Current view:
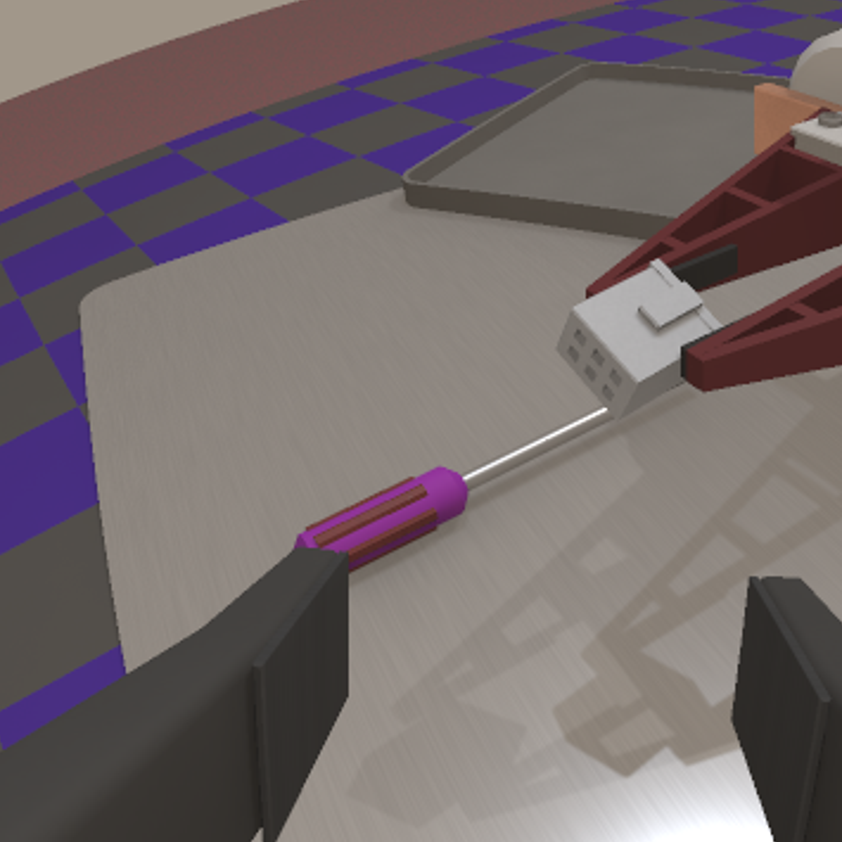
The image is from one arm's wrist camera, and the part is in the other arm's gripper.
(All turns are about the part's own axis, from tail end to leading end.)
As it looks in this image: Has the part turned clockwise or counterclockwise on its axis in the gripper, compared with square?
Clockwise

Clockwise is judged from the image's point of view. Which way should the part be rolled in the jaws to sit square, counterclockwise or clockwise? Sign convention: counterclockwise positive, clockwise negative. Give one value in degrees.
+28

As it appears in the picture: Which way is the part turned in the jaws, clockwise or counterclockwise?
Clockwise
